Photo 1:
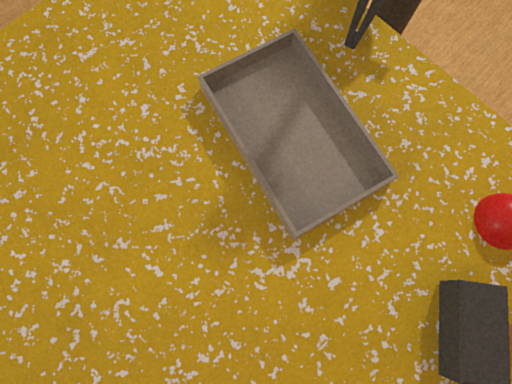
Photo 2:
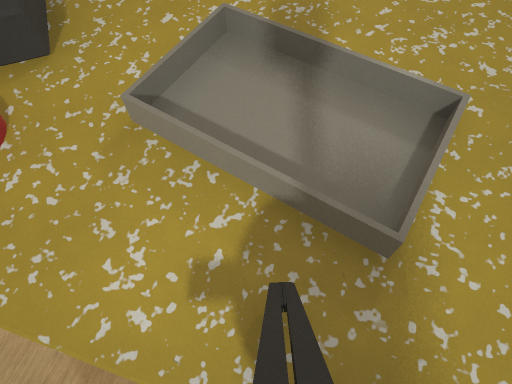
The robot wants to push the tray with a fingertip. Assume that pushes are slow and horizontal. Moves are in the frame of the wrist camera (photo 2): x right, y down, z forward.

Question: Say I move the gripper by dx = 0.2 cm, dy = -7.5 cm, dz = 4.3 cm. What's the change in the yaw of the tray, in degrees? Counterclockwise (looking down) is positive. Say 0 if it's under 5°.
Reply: 0

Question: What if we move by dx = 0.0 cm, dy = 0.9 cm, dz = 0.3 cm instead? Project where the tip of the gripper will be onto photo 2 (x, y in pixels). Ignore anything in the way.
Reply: (281, 300)

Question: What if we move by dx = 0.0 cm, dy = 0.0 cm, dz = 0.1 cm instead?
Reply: (281, 284)
